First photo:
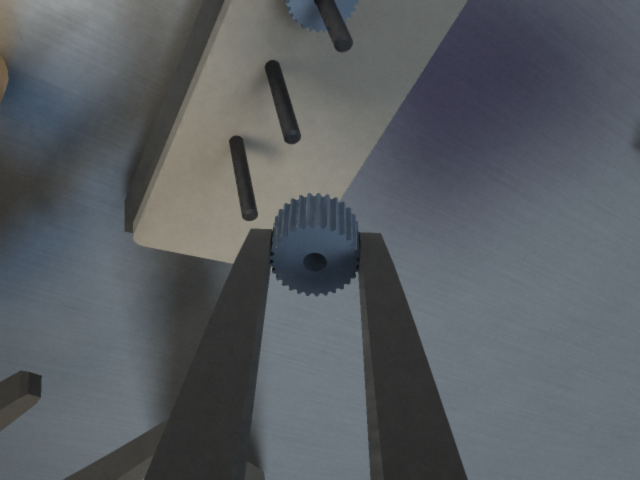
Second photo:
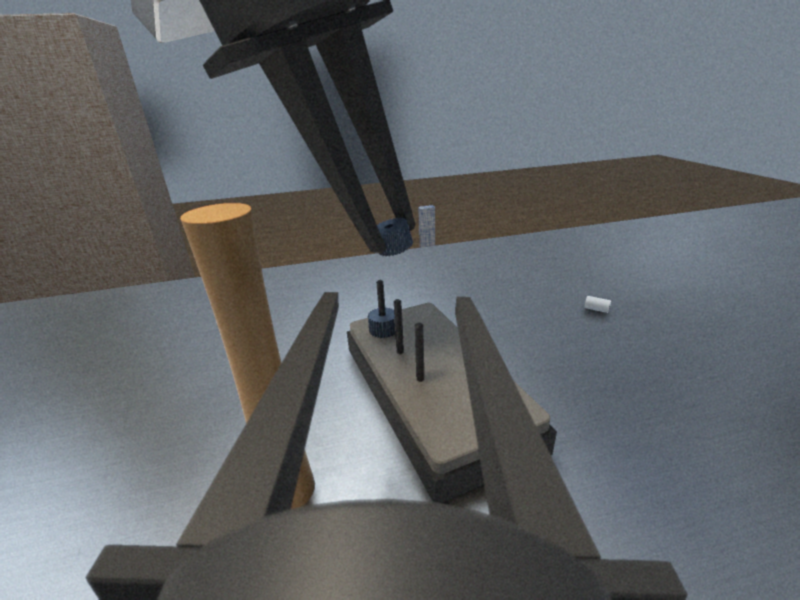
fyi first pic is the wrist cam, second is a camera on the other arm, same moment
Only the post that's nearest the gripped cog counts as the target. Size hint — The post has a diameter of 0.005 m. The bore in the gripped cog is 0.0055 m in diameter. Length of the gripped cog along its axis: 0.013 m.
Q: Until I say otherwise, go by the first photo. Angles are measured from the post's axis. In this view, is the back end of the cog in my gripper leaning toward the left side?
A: Yes

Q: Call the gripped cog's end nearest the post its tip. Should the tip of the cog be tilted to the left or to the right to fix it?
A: The tip should be tilted to the left.

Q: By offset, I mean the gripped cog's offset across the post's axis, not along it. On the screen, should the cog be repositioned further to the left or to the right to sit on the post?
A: It should be repositioned further to the right.

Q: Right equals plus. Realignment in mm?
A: 1 mm

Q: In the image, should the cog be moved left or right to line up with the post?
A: Right

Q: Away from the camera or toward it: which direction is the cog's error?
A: Away from the camera.

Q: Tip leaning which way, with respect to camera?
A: Away from the camera.

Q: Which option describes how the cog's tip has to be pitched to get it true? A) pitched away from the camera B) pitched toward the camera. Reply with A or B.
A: B

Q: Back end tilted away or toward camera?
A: toward
